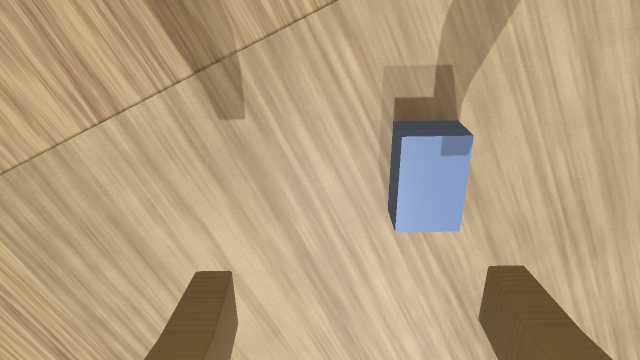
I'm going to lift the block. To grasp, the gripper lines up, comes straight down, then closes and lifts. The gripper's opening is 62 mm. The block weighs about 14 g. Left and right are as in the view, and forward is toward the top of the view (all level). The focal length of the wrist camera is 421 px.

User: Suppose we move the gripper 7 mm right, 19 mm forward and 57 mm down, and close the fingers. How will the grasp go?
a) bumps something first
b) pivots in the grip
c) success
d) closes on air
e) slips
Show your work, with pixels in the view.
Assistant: Open fingertips: [278, 147] and [452, 144]
Their height above the table: 11 mm
Way in: a finger hits the block at [460, 135].
Answer: a

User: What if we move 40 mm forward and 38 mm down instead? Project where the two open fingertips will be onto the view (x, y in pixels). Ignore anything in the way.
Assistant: [245, 102] and [457, 98]

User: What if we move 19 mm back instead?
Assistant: [241, 353] and [471, 348]

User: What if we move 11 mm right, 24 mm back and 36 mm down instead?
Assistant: [289, 282] and [464, 279]

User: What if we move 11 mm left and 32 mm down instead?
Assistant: [218, 230] and [412, 227]
